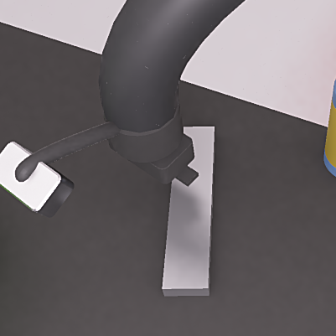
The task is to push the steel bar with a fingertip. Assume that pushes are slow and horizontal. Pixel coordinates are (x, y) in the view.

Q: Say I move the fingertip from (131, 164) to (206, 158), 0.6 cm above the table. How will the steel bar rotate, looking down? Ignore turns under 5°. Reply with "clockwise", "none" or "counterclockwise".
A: clockwise
